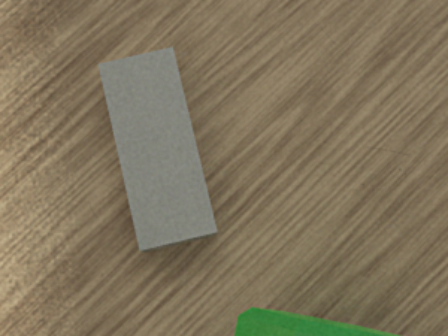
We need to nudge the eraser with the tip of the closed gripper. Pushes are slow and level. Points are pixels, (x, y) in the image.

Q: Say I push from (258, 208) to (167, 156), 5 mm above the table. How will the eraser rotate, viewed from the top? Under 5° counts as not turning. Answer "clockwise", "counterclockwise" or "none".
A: clockwise
